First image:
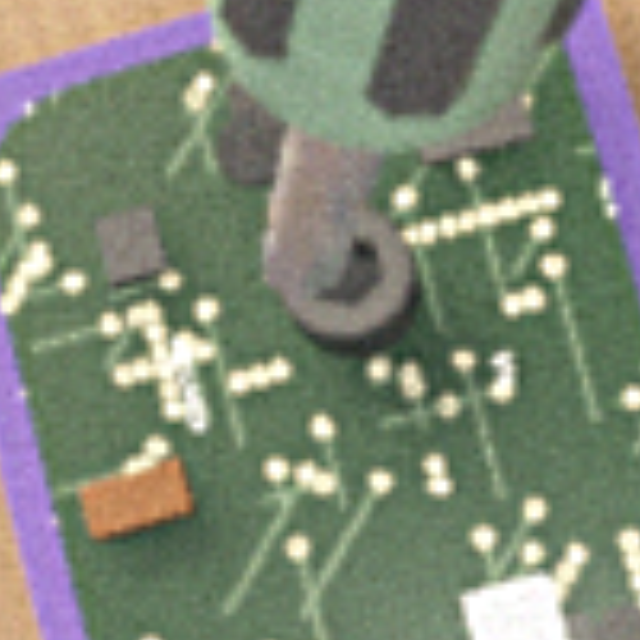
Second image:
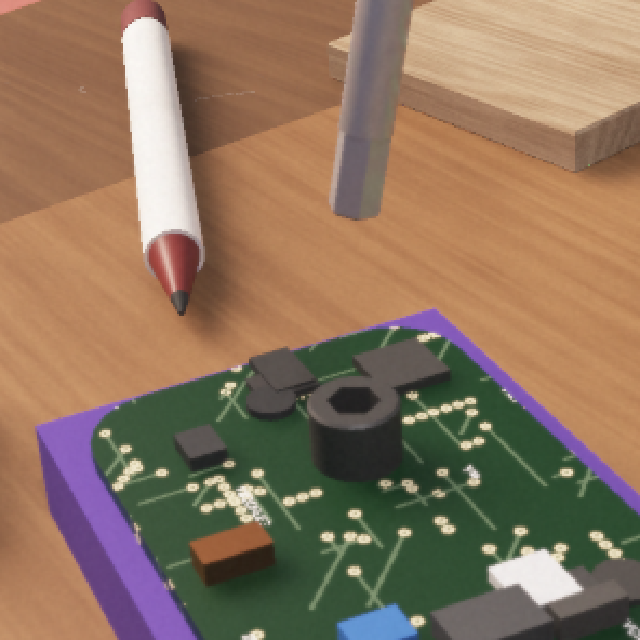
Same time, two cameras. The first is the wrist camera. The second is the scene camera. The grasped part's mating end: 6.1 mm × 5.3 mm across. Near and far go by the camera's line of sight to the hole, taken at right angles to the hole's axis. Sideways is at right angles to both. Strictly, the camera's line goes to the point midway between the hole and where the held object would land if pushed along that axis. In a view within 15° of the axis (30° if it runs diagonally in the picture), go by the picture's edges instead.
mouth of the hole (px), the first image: (344, 270)
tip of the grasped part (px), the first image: (301, 263)
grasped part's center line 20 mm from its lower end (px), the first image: (328, 169)
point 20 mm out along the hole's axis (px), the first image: (316, 204)
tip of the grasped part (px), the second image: (353, 211)
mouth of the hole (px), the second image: (353, 400)
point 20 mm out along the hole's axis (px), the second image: (344, 262)
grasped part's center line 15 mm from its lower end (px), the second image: (372, 87)
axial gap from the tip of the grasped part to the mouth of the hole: 30.7 mm
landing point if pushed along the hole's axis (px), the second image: (367, 433)
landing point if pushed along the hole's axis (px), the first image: (346, 356)
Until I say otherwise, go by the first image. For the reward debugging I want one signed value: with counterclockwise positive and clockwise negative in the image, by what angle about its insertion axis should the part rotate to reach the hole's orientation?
16°
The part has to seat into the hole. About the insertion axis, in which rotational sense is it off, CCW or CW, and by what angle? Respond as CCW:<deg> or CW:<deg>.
CW:16
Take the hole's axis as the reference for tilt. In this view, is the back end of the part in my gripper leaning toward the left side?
No
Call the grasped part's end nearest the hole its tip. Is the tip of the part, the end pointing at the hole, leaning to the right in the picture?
No
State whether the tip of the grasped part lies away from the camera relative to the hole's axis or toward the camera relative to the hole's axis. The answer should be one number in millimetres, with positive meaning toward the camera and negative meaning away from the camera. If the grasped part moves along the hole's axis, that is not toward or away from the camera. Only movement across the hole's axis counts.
7.0
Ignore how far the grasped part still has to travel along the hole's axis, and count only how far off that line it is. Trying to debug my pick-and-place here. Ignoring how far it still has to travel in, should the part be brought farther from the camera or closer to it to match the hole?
Farther
